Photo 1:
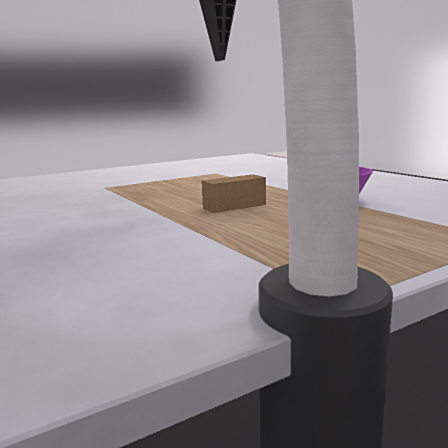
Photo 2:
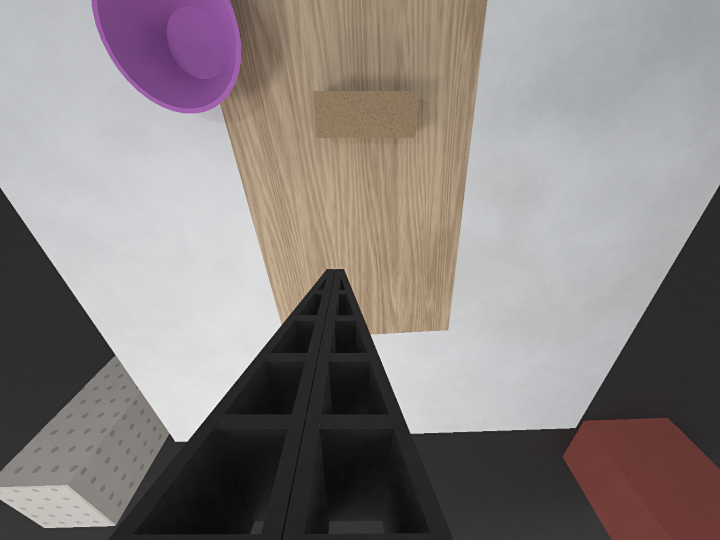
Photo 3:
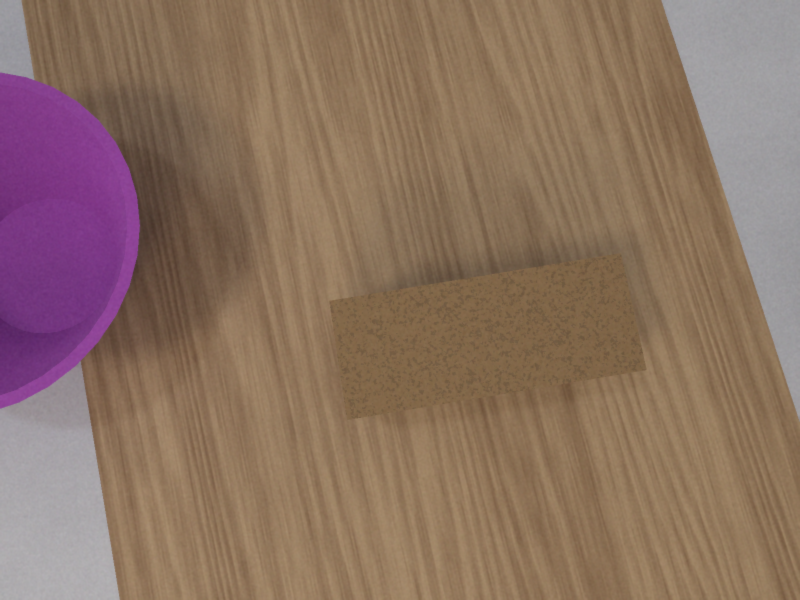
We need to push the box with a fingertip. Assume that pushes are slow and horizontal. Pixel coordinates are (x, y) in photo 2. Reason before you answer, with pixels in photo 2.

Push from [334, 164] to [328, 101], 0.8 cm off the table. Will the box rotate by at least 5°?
Center of mass: [365, 115]
Looking along the push, its line passes 3.2 cm left of the center of mass.
Pushing on the left turns it clockwise.
Answer: Yes.
